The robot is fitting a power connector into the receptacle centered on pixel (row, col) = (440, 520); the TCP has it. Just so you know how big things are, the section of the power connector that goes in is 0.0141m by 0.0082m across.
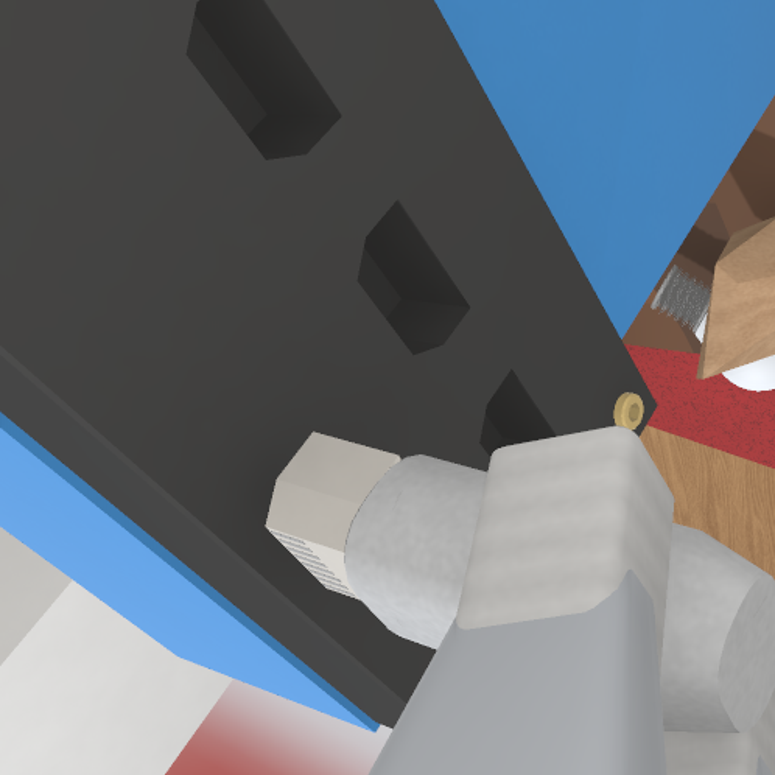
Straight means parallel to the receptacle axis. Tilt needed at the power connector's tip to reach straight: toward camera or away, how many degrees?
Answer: Away, 5°
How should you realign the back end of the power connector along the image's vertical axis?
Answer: Tilt it up
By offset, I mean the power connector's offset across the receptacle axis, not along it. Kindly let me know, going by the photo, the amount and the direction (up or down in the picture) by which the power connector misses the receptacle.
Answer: Down, 11.3 mm
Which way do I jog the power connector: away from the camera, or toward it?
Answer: away
